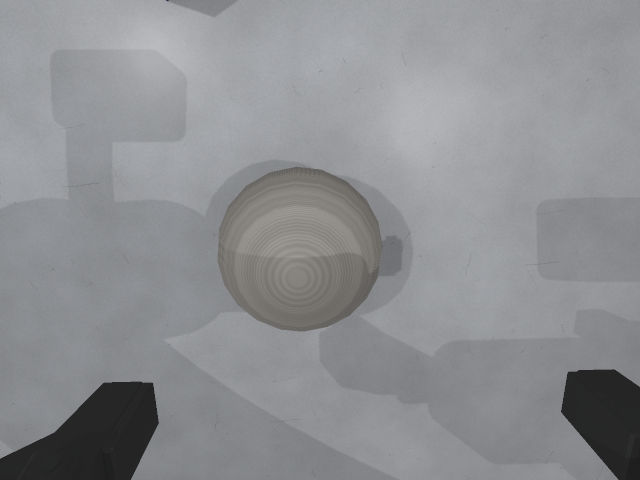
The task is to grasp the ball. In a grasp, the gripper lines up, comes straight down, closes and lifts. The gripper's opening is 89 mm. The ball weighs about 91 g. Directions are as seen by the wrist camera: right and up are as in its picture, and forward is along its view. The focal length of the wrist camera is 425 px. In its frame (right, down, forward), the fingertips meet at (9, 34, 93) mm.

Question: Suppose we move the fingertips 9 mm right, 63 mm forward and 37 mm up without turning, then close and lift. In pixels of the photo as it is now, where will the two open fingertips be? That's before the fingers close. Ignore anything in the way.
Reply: (247, 235) and (489, 230)

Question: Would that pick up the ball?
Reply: No

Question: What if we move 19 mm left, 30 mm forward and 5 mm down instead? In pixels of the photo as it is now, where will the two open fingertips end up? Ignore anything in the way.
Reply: (129, 380) and (438, 372)

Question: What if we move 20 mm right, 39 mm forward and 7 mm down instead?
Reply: (271, 378) and (557, 370)
